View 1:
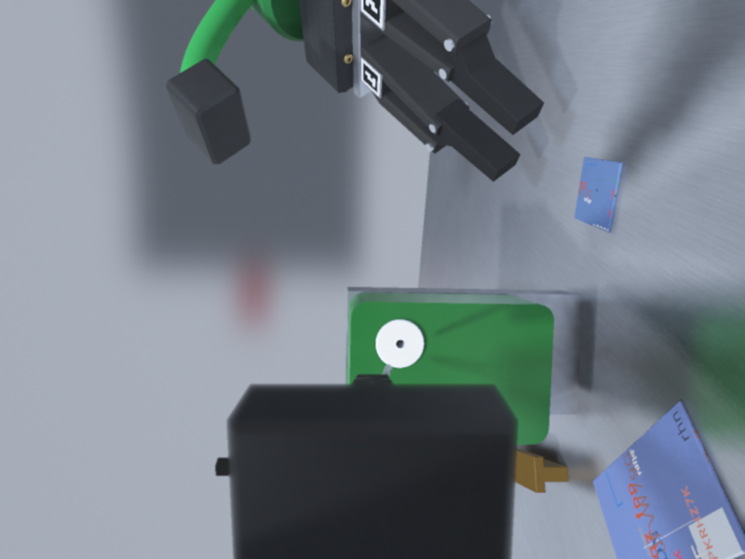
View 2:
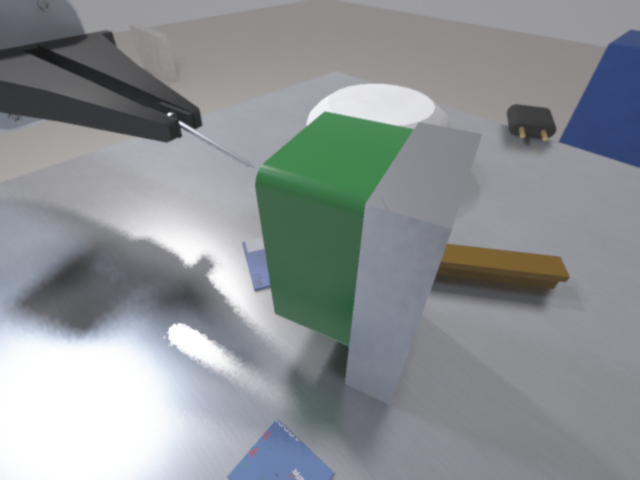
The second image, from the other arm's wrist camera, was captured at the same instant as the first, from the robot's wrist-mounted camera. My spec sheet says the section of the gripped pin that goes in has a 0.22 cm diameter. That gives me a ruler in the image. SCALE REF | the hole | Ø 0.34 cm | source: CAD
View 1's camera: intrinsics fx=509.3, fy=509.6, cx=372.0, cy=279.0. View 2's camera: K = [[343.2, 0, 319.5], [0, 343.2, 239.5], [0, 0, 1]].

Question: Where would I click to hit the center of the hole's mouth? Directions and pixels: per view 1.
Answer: (400, 344)
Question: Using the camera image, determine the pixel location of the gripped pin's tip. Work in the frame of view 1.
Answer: (389, 364)
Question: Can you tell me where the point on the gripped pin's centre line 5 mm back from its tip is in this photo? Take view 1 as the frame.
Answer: (387, 369)
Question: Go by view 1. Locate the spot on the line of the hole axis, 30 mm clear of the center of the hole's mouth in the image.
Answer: (412, 363)
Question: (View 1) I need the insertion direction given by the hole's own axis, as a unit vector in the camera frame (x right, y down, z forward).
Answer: [-0.07, -0.07, 1.00]
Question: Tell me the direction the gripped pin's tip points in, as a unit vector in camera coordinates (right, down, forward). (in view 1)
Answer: [0.15, -0.16, 0.98]
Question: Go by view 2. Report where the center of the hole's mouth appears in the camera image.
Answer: (279, 194)
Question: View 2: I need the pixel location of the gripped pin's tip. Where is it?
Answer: (254, 167)
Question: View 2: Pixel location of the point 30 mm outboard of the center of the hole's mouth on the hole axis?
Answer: (211, 173)
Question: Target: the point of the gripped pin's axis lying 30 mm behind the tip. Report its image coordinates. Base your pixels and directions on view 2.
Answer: (192, 131)
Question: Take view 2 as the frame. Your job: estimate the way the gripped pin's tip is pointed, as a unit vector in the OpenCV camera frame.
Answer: [0.83, 0.51, -0.23]
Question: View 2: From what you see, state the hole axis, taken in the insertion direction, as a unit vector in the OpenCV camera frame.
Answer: [0.90, 0.30, -0.32]
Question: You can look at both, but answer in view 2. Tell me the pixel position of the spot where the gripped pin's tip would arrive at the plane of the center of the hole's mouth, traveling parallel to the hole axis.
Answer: (284, 176)
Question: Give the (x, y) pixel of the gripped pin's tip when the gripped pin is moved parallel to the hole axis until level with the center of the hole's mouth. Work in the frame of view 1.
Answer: (386, 355)
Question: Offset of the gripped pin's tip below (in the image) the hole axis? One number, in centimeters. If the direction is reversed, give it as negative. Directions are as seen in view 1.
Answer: 0.42
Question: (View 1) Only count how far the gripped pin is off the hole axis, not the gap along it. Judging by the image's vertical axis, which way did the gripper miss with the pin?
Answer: Down
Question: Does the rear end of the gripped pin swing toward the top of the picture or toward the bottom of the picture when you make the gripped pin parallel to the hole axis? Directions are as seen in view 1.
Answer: Up
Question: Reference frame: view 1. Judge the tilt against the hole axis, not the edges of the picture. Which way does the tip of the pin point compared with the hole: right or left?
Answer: Right
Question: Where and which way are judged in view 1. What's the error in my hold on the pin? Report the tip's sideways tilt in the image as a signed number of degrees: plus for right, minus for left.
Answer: 13°
